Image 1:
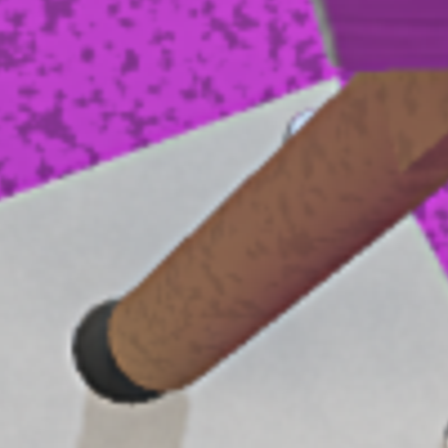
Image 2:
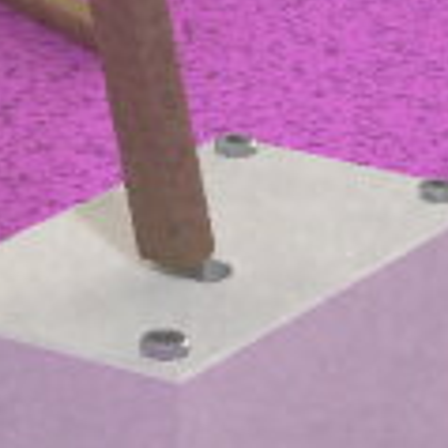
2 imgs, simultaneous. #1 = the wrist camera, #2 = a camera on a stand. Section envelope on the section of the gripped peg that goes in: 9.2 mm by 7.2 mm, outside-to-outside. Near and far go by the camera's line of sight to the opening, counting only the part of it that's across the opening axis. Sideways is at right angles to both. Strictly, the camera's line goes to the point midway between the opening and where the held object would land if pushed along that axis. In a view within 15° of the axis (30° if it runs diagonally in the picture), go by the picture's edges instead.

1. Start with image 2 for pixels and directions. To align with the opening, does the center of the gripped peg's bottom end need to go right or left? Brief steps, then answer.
Lower end at (177, 256), opening at (192, 269)
Gap along the axis ≈ 2.1 mm
Pushed straight in, it lands at (176, 273)
Its miss has a component of 15.2 px left
Scale that way ≈ 8.5 px/mm
Offset = 15.2 / 8.5 = 1.8 mm
Final answer: right

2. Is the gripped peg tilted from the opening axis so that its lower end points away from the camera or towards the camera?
away

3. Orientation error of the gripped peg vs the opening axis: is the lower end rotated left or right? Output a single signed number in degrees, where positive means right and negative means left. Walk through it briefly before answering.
Lower end at (177, 256)
30 mm back along its center line: (131, 20)
If it were straight, that would be at (182, 10)
The difference has a component of 50.9 px left
At about 8.69 px/mm, that's 50.9 / 8.69 = 5.9 mm
Its rear end leans asin(5.9 / 30) = 11° that way, so its lower end points right
Final answer: 11

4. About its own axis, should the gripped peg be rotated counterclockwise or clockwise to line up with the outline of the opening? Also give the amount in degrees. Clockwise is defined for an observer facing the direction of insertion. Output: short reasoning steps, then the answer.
Across its lower end, its midline runs from (157, 268) to (196, 246)
Matched to the opening, that would run from (162, 268) to (191, 245)
So it's rolled about 14° clockwise
Final answer: 14 degrees counterclockwise

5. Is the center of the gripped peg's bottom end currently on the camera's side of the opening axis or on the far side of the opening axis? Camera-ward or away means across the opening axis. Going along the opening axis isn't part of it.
camera's side

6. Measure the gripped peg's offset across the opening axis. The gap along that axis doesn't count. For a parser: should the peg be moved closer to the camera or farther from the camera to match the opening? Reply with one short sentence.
It should be moved farther from the camera.
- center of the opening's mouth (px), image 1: (128, 350)
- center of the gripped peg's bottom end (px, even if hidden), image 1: (159, 339)
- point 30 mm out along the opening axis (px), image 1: (186, 198)
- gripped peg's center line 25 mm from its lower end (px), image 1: (280, 235)
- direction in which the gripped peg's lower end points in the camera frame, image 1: [-0.33, 0.44, 0.83]
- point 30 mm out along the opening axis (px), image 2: (197, 25)
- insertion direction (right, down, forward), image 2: [-0.01, 0.97, 0.23]
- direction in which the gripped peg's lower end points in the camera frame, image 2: [0.18, 0.94, 0.29]
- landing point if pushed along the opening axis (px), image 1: (156, 348)
